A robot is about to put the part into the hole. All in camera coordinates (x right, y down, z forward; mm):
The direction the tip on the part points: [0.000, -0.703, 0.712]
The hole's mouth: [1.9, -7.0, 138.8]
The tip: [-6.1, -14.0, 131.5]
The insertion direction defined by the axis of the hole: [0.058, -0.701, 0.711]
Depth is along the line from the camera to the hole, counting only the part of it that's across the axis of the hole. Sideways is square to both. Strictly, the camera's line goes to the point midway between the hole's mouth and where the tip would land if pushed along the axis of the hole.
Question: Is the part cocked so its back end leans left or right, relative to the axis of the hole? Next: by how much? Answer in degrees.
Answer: right, 3°
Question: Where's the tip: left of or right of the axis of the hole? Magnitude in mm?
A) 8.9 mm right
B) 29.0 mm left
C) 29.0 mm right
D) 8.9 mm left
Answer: D
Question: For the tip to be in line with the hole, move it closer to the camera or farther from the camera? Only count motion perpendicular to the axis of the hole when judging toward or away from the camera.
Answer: farther
